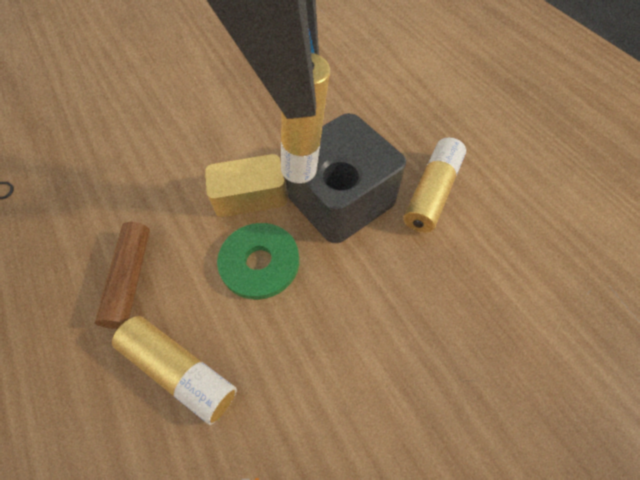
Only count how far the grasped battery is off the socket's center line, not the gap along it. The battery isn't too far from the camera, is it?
Yes, it is.
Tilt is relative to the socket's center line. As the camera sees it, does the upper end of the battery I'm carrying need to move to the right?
No
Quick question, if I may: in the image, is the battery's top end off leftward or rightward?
It is off 6° rightward.
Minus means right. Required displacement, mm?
-25.0 mm
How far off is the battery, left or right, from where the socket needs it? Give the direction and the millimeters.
25.0 mm left
